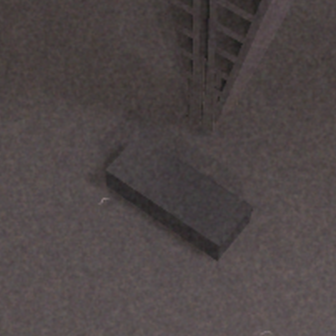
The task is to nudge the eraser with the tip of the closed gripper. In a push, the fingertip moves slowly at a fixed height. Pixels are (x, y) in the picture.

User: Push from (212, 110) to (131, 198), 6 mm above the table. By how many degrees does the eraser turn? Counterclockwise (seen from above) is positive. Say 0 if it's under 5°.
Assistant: 52
